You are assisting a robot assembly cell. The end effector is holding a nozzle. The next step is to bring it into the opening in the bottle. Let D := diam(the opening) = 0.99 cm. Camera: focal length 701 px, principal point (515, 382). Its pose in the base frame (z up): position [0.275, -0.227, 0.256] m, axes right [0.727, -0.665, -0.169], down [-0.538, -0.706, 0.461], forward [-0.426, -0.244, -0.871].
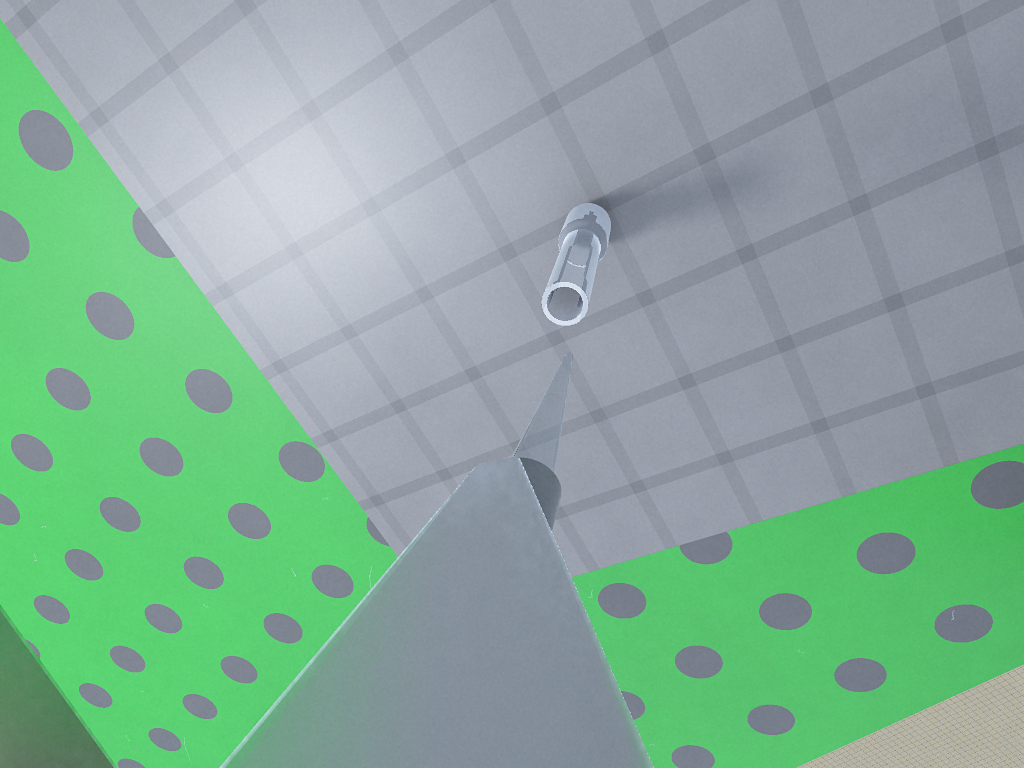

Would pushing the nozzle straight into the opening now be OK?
Not yet. Swing the nozzle's rear end 2.3° to the right, pivoting on its tip. Shift the nozzle 4.5 mm to the left and 1.5 mm toward the viewer. Then guide it straight in.
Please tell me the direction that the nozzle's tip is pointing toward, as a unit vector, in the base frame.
[0.05, -0.01, -1.00]
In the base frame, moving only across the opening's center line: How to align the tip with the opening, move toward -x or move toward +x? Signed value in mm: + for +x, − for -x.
-1.4
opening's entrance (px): (564, 304)
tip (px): (569, 355)
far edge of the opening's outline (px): (560, 320)
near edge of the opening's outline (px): (569, 287)
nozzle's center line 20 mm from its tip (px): (555, 397)
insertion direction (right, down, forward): [0.17, -0.46, 0.87]
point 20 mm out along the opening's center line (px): (555, 333)
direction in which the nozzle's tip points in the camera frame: [0.21, -0.48, 0.85]
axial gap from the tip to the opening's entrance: 26.8 mm
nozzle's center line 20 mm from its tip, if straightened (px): (559, 395)
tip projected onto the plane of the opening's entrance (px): (579, 313)
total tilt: 2.8°
